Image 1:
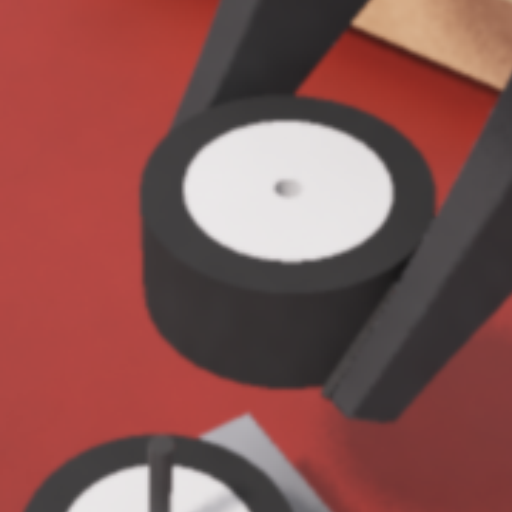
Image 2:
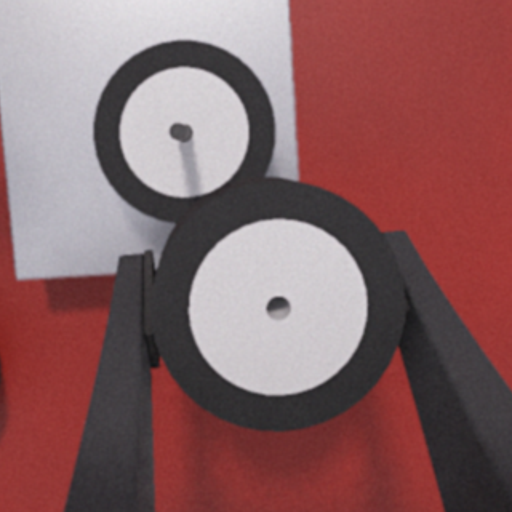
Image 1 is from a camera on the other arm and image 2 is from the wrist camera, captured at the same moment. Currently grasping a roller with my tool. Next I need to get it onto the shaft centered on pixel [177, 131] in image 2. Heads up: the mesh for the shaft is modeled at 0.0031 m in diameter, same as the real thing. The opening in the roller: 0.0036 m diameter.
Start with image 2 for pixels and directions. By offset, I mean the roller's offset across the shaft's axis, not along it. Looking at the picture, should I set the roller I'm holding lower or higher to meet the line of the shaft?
higher
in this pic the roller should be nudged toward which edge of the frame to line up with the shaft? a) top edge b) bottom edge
a
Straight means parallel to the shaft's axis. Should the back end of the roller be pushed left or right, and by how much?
Left, 2°
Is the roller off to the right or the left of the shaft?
It's off to the right.
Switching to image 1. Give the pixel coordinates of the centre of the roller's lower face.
(284, 289)
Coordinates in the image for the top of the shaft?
(161, 444)
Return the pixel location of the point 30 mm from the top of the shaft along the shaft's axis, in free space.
(165, 267)
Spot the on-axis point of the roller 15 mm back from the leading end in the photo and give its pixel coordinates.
(287, 202)
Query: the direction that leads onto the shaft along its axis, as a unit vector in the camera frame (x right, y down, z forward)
[-0.06, 0.69, 0.72]
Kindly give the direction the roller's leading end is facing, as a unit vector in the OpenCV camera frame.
[-0.03, 0.71, 0.70]
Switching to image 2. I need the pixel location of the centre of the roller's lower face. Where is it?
(264, 283)
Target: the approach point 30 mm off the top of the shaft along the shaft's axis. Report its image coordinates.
(162, 127)
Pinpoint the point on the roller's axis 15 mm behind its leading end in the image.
(276, 304)
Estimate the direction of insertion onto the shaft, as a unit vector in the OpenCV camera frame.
[0.02, -0.10, 0.99]
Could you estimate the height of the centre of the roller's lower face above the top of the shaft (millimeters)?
0.9 mm
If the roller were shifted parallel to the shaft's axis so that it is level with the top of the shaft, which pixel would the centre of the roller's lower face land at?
(264, 282)
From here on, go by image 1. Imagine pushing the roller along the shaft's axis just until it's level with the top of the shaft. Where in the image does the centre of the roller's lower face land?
(284, 294)
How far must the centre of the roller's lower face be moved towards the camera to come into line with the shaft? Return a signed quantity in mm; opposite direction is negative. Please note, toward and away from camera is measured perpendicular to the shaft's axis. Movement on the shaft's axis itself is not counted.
25.8
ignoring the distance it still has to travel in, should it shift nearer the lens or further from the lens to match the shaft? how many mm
nearer the lens, 25.8 mm
